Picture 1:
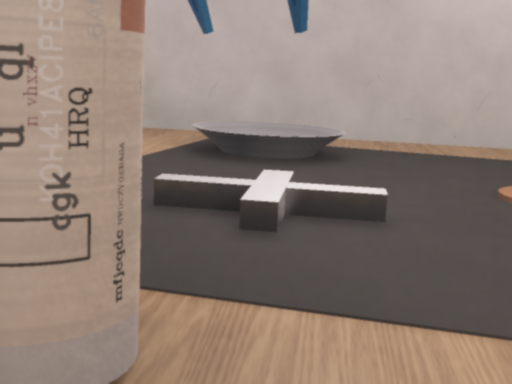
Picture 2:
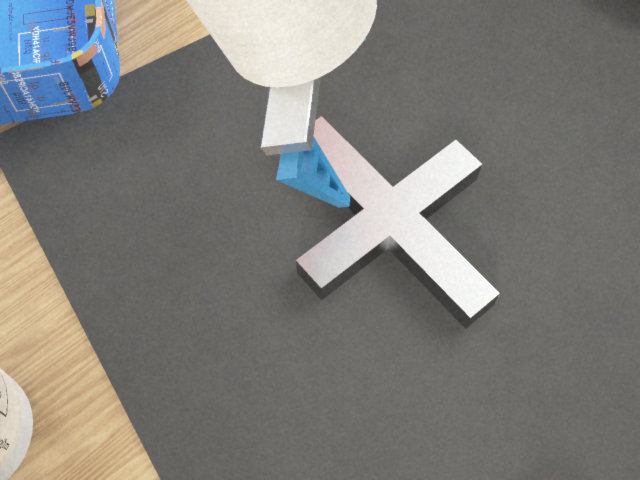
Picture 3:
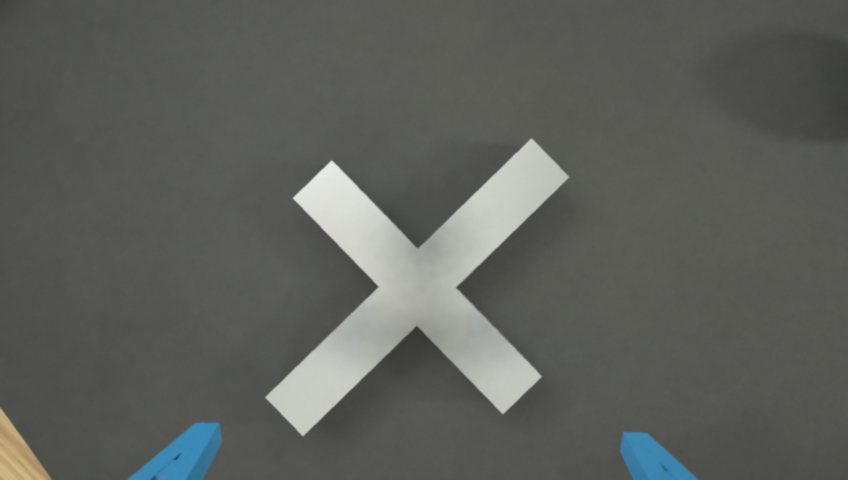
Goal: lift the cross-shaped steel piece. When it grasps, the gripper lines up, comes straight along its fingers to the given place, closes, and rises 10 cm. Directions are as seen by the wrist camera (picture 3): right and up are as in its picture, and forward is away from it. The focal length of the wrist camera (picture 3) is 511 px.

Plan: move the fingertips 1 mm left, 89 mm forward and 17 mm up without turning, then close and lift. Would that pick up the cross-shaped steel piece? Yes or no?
Yes

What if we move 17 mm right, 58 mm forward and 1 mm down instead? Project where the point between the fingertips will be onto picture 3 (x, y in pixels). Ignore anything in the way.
(477, 365)

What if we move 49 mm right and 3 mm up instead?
(681, 421)

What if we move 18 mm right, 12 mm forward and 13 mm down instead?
(506, 476)

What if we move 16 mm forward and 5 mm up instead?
(421, 385)

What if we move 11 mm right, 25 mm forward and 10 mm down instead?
(467, 438)

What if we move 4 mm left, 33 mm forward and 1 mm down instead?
(406, 391)

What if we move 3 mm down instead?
(418, 455)
